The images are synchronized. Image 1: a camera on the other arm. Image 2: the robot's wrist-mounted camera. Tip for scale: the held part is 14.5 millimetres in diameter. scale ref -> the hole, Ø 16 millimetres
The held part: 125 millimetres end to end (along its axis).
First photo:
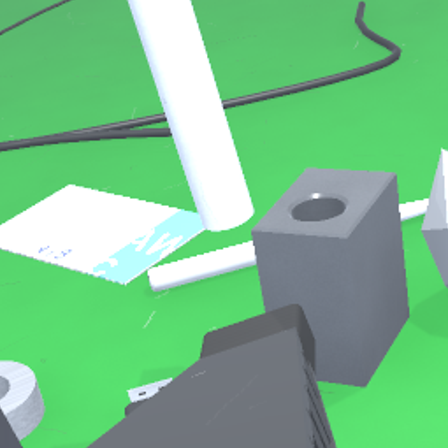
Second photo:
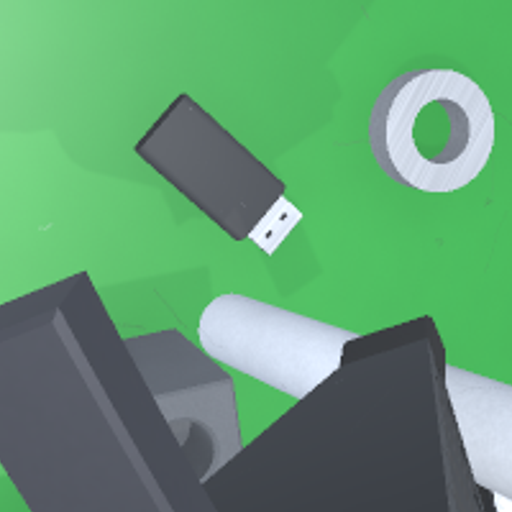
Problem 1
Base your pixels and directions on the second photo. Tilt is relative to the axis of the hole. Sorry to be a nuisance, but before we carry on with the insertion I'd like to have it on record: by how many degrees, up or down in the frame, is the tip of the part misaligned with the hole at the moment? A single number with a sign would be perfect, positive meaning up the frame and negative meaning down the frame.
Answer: -3°
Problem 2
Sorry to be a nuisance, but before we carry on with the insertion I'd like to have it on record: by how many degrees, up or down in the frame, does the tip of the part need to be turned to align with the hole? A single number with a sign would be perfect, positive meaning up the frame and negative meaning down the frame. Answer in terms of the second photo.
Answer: +3°
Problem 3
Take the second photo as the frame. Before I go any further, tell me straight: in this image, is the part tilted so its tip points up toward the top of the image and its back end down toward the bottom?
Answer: No
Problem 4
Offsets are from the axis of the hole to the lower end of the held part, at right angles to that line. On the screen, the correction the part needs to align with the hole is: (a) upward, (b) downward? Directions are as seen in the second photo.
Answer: (b) downward
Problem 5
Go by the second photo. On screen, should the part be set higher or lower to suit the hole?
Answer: lower
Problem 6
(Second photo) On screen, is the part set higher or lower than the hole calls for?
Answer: higher
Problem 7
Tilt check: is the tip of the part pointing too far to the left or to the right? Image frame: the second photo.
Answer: left
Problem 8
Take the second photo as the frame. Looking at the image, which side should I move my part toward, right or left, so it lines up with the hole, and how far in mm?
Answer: Left, 9.2 mm
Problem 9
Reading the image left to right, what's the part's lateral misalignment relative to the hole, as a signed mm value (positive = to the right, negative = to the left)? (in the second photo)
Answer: +9.2 mm
